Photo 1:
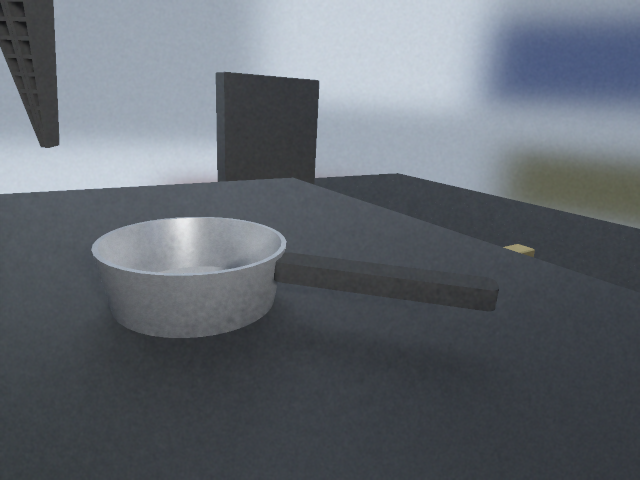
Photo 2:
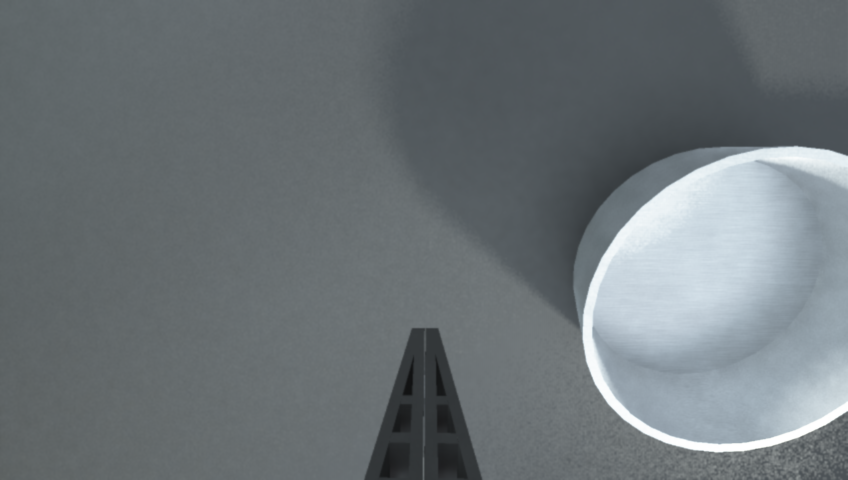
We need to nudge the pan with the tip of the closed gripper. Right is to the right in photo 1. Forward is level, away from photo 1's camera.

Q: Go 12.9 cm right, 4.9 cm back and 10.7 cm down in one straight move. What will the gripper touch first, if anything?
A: The pan
